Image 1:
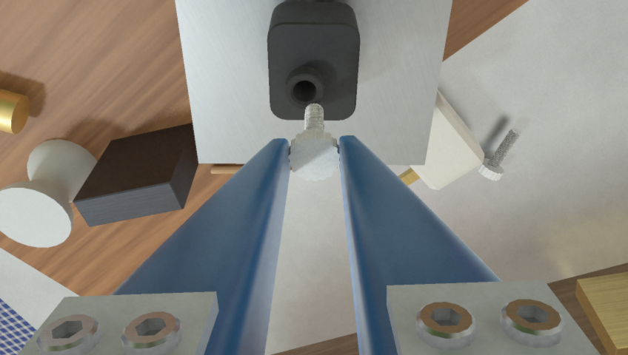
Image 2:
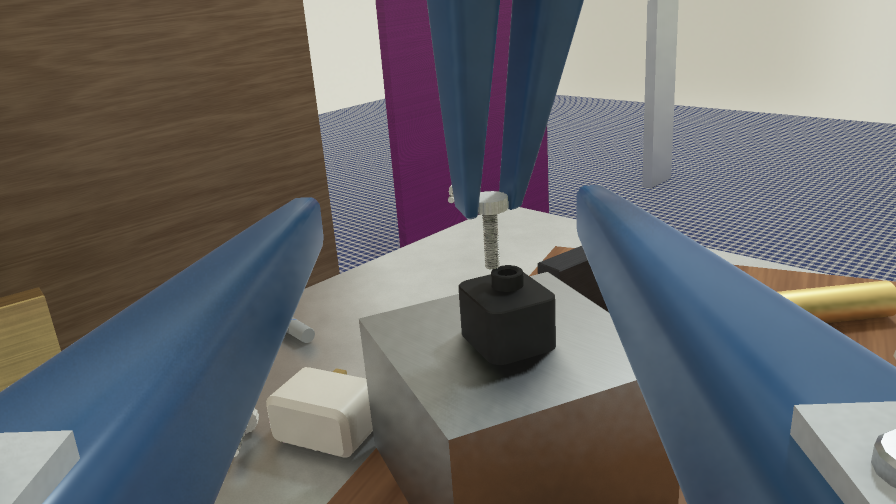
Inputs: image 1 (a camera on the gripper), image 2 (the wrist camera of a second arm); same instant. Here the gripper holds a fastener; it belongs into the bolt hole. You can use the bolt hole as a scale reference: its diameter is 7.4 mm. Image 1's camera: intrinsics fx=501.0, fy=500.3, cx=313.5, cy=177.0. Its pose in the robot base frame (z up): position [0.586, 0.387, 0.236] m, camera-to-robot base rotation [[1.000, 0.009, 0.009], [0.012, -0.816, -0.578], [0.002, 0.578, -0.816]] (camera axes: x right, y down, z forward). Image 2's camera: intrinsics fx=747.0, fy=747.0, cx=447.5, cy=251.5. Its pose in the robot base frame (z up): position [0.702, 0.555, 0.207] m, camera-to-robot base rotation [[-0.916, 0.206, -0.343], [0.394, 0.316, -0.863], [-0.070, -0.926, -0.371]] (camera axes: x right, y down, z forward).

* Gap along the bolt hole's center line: 0.1 mm
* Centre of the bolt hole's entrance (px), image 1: (304, 92)
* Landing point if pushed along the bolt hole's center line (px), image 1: (314, 110)
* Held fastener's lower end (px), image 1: (314, 111)
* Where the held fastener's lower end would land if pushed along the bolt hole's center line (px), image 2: (492, 267)
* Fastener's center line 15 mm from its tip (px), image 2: (490, 230)

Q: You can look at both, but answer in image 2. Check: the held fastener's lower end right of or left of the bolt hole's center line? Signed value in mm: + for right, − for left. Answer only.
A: -5.5

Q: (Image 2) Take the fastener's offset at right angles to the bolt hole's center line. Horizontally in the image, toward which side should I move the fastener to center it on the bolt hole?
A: The right.
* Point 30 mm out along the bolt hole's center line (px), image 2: (503, 196)
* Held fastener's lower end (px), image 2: (492, 266)

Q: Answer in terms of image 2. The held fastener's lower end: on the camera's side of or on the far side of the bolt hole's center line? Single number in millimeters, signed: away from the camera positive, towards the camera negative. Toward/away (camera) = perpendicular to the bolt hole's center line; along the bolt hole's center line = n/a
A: 4.5

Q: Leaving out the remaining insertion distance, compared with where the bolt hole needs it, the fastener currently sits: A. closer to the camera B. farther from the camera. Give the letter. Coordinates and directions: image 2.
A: B
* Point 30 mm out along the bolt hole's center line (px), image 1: (303, 142)
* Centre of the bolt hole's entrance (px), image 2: (506, 270)
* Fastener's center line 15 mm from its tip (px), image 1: (314, 134)

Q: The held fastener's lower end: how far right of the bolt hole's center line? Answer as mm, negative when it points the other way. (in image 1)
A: 3.0

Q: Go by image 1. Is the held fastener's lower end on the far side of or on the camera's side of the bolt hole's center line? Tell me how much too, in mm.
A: 6.4 mm to the far side

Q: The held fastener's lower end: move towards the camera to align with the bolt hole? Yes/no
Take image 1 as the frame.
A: Yes
